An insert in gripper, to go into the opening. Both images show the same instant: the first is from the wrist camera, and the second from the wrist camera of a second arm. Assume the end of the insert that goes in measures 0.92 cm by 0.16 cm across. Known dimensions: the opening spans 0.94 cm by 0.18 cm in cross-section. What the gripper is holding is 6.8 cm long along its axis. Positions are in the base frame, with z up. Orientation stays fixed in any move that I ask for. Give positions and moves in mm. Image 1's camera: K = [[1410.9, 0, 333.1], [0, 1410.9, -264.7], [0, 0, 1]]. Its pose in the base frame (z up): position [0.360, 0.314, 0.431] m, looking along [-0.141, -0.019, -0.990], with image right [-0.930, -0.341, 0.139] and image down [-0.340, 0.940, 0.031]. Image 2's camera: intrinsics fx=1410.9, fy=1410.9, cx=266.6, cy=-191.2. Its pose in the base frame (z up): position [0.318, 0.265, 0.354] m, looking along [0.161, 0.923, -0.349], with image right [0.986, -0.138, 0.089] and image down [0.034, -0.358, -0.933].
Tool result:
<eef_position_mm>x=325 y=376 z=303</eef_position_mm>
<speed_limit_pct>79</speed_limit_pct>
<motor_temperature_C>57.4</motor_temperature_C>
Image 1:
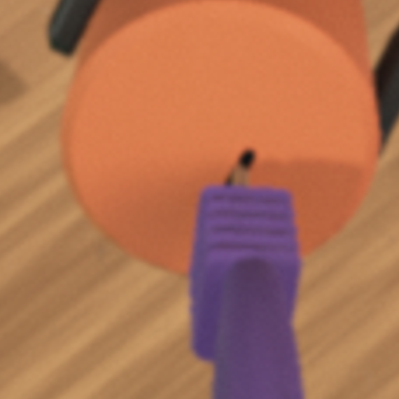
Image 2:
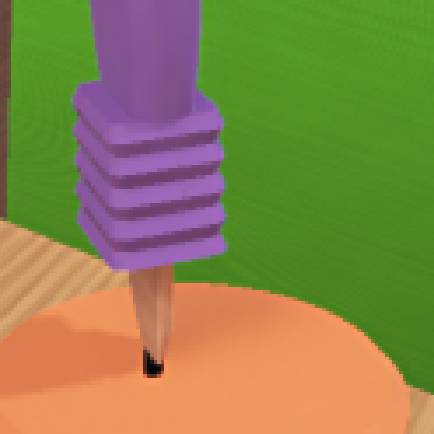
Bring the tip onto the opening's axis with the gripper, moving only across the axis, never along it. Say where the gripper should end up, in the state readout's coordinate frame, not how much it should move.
x=325 y=376 z=303
